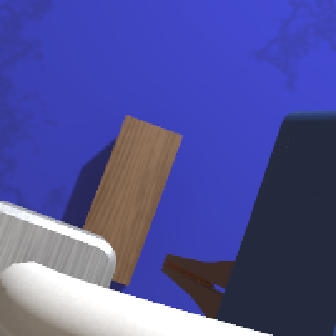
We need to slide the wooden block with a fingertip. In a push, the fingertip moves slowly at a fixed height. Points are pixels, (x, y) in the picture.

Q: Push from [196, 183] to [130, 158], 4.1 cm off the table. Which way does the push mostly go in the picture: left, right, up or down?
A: left

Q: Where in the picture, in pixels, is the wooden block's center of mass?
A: [128, 200]

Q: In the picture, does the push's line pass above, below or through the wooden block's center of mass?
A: Above it

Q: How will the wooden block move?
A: It slides, and turns counterclockwise by about 25° (seen from above).
